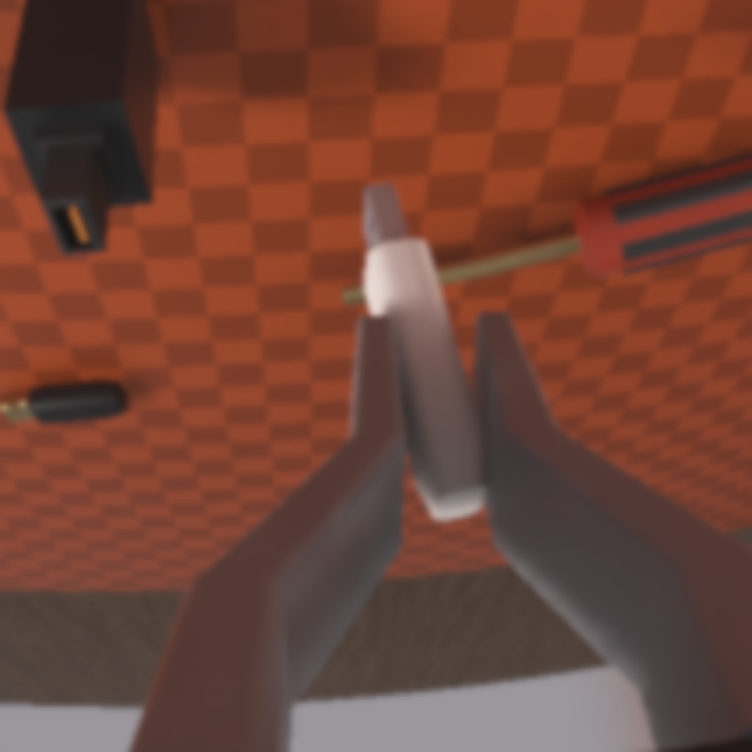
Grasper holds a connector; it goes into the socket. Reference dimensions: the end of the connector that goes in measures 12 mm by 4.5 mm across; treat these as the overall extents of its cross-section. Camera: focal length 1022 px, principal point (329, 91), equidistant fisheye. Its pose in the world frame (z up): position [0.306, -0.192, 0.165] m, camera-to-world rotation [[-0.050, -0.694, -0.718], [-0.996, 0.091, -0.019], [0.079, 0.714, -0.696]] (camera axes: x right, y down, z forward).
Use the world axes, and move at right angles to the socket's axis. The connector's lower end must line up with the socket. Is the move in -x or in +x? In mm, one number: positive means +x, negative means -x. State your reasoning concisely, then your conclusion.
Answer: Move right ≈ -51.5 mm, along [-0.13, -0.99, 0.00]
Move away from the camera ≈ 15.5 mm, along [-0.99, 0.13, 0.00]
x: -51.5 × -0.13 + 15.5 × -0.99 = -8.6 mm
=> -8.6
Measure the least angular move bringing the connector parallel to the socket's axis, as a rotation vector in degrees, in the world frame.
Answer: [-6, 1, 0]
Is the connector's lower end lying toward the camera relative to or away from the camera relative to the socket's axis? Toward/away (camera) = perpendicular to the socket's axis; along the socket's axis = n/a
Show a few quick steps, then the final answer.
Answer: Leading end at (377, 205), socket at (73, 229)
Gap along the axis ≈ 7.4 mm
Pushed straight in, it lands at (373, 170)
Its miss has a component of 56.4 px toward the camera
Scale that way ≈ 3.63 px/mm
Offset = 56.4 / 3.63 = 15.5 mm
=> toward
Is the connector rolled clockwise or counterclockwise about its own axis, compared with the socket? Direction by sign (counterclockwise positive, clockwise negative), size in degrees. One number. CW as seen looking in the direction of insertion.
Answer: -3
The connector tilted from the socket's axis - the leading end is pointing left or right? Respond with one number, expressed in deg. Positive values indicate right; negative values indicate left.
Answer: -6
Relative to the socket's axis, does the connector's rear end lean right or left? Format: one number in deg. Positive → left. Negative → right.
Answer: -6
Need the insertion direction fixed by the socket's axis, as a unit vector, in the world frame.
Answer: [0.00, 0.00, -1.00]
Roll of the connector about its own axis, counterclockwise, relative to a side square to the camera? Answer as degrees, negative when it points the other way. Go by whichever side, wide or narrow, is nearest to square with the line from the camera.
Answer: -11
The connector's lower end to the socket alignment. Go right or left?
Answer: left
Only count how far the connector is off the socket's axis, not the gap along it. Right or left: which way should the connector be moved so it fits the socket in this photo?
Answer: left
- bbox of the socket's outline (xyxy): [50, 206, 95, 251]
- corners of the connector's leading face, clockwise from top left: (365, 185), (393, 180), (389, 225), (363, 229)
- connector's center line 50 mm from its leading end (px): (457, 490)
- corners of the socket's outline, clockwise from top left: (50, 208), (79, 206), (95, 249), (68, 251)
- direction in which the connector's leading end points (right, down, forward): [-0.19, -0.71, 0.67]
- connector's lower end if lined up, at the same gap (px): (70, 263)
